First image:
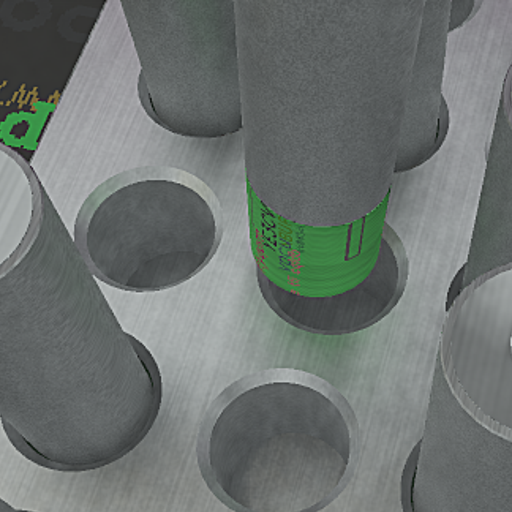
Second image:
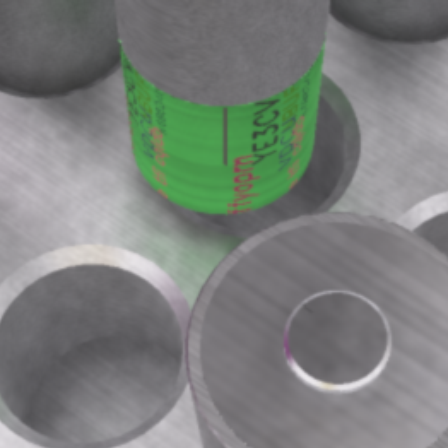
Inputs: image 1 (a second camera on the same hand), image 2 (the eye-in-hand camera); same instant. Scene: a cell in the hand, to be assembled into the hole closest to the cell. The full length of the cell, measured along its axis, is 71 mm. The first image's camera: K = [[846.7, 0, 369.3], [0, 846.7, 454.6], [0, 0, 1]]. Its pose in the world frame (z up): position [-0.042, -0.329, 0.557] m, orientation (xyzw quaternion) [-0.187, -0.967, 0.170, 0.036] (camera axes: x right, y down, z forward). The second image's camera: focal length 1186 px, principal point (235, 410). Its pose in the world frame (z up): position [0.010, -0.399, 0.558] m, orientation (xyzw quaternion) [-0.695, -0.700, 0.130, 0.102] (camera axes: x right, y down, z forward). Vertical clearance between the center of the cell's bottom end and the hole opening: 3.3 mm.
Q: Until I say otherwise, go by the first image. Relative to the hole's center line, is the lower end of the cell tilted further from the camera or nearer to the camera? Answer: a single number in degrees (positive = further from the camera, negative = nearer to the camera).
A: +1
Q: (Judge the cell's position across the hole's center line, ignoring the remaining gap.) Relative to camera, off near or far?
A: Far
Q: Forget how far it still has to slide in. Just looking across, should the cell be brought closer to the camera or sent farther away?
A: closer
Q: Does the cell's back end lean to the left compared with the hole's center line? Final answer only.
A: No
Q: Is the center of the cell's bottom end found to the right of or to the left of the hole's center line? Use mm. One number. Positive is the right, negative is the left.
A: -2.5
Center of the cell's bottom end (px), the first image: (315, 241)
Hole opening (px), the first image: (332, 267)
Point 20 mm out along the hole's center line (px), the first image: (327, 190)
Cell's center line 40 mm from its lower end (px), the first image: (326, 50)
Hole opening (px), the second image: (254, 142)
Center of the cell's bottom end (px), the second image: (222, 138)
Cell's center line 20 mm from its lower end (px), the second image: (222, 17)
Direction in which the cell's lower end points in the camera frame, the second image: [-0.01, 0.39, 0.92]
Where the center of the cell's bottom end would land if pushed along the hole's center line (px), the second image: (223, 153)
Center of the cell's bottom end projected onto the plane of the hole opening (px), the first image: (316, 252)
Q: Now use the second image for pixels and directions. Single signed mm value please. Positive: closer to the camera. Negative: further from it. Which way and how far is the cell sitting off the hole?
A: 1.2
